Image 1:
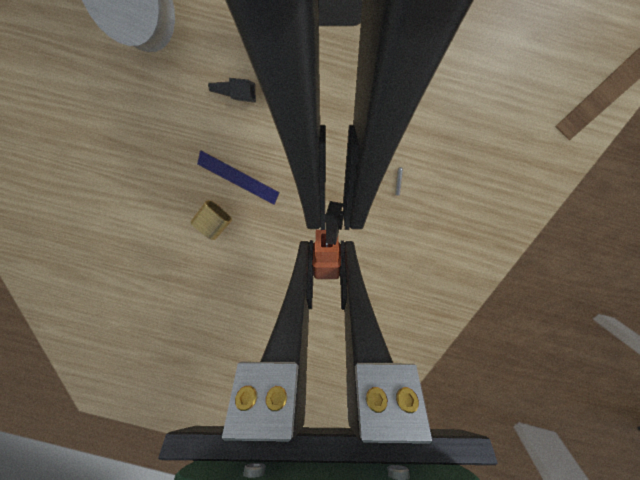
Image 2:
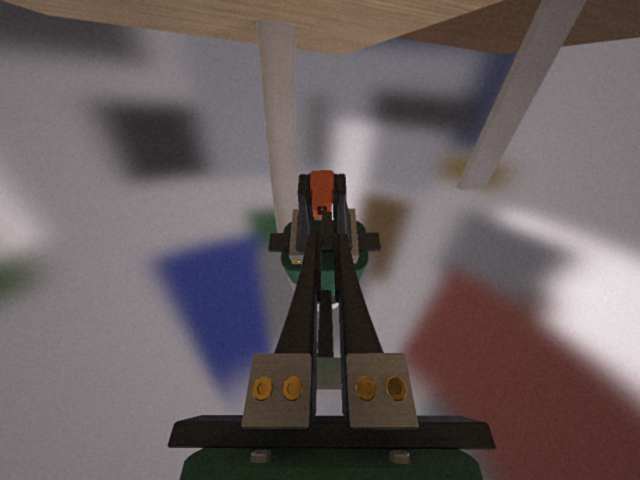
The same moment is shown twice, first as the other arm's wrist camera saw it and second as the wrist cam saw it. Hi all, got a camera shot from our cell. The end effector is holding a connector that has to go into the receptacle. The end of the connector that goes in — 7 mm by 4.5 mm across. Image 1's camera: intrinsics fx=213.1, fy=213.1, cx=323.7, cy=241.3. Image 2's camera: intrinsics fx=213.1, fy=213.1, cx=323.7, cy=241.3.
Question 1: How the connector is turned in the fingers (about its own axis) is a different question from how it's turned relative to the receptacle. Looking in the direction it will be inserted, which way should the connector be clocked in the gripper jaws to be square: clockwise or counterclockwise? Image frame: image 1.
Counterclockwise

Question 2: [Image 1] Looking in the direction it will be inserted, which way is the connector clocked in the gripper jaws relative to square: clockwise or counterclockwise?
Clockwise

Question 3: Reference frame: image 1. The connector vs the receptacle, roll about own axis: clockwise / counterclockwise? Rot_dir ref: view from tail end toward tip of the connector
Clockwise

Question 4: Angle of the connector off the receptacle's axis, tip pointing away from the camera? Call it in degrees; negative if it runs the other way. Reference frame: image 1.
8

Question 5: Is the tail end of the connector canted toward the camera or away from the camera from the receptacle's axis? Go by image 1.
Toward

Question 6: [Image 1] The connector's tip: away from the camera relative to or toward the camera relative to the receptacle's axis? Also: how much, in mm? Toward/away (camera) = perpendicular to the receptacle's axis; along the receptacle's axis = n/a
Toward, 0.3 mm

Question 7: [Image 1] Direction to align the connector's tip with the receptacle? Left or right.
Left

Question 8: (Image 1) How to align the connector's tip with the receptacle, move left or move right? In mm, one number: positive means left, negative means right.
2.4

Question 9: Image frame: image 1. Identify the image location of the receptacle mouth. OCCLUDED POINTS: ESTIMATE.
(326, 240)

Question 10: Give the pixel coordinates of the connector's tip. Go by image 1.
(332, 237)

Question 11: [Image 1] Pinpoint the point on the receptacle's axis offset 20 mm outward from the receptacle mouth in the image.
(326, 206)

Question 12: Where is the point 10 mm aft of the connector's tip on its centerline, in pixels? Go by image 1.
(333, 224)

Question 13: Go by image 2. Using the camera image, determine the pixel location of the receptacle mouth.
(322, 210)

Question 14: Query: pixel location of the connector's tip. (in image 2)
(326, 214)

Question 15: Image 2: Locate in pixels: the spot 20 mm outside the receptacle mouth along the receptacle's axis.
(321, 243)

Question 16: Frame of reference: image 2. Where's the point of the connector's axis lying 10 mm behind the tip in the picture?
(326, 231)

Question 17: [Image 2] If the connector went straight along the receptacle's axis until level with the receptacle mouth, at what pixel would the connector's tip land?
(326, 210)

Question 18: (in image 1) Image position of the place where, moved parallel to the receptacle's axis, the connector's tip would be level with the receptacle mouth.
(332, 240)
